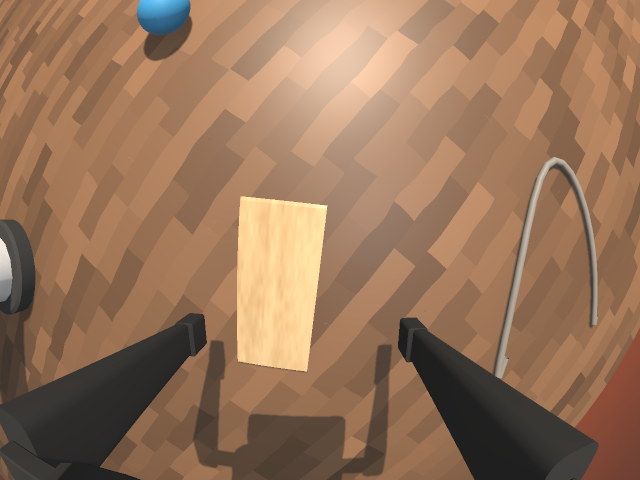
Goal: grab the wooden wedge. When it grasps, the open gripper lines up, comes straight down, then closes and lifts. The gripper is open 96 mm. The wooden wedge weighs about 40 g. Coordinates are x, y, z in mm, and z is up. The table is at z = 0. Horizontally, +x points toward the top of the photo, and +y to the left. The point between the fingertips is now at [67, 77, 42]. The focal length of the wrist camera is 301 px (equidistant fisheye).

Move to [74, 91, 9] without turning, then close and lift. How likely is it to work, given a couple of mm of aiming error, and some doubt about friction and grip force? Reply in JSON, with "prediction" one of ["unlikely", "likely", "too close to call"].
{"prediction": "too close to call"}
